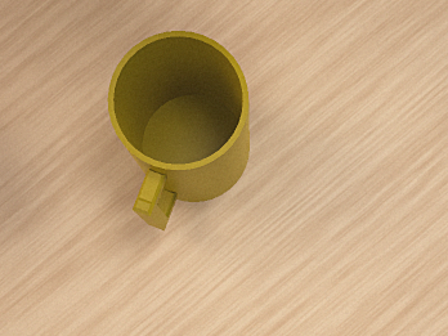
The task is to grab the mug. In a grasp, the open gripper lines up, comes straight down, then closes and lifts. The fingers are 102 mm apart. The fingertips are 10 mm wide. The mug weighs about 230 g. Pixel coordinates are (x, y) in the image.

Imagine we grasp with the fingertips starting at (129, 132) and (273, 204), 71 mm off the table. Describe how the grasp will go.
A finger hits the mug on the way in.
